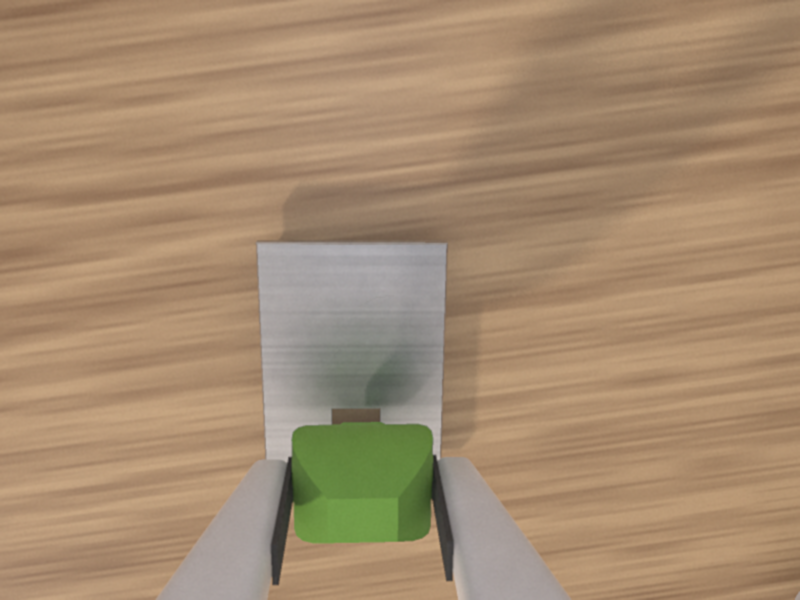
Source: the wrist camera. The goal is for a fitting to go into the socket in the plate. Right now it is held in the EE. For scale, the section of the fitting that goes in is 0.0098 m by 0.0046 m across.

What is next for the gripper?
Shift the fitting 2 mm left and 1 mm towards the camera. Then slide it straight in.
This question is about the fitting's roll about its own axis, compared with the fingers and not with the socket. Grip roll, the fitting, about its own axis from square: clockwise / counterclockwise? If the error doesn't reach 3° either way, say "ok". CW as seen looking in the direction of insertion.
ok
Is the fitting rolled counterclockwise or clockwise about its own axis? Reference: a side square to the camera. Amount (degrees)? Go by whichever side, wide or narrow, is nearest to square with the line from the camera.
0°
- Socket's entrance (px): (356, 420)
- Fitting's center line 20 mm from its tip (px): (362, 476)
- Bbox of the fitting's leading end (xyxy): [343, 422, 381, 438]
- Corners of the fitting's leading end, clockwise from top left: (343, 422), (381, 422), (381, 438), (343, 438)
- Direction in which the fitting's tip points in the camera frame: [-0.05, -0.28, 0.96]
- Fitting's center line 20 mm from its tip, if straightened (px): (362, 476)
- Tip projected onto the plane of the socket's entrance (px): (362, 422)
